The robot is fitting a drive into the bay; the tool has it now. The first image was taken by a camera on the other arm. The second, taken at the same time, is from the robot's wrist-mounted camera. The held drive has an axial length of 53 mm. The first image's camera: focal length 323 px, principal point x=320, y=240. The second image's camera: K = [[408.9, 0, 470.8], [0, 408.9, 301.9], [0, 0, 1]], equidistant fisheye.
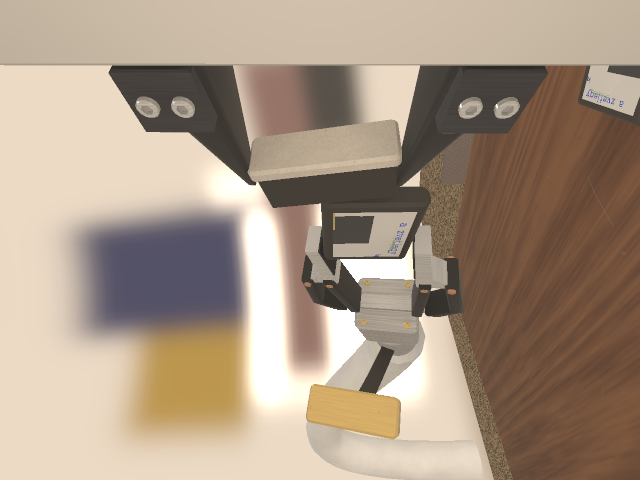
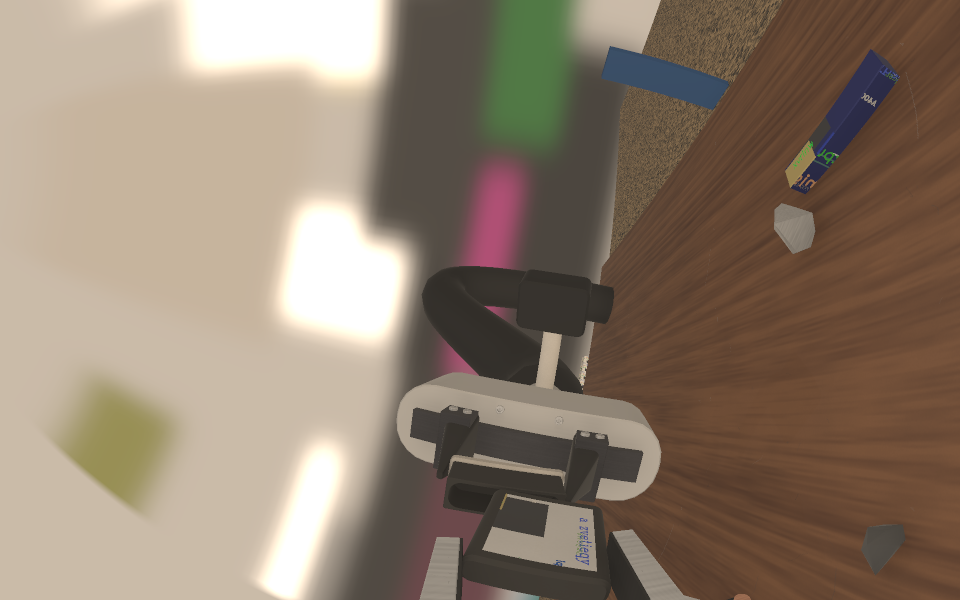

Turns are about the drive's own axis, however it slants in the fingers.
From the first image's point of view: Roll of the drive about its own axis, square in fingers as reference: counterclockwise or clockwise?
counterclockwise

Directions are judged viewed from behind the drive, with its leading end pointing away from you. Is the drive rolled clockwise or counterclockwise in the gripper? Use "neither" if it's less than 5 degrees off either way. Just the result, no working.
clockwise
